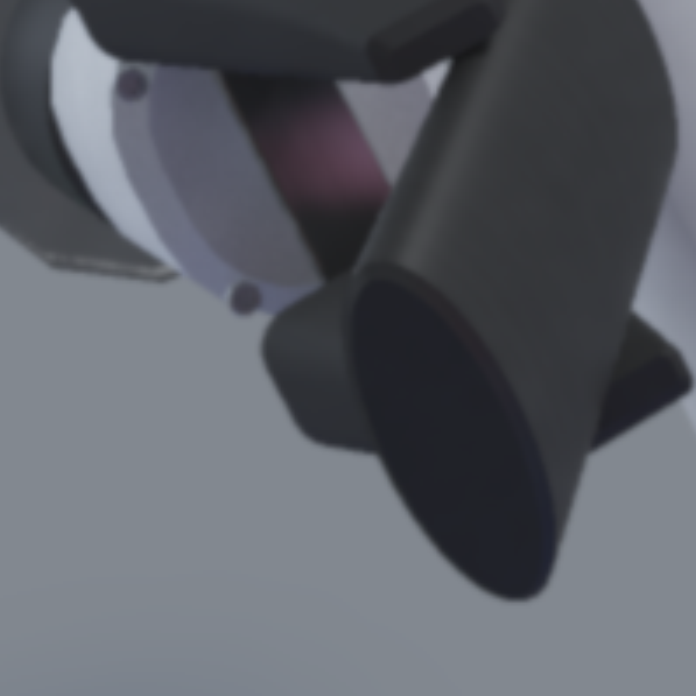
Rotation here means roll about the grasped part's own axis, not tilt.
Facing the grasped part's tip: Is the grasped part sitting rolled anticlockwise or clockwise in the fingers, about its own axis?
Clockwise

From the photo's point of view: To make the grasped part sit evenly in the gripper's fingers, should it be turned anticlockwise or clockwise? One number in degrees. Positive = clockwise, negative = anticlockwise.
-6.6

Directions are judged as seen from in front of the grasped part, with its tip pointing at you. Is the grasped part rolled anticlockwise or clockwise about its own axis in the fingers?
Clockwise

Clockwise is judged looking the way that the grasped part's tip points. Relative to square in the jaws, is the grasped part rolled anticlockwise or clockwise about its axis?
Anticlockwise
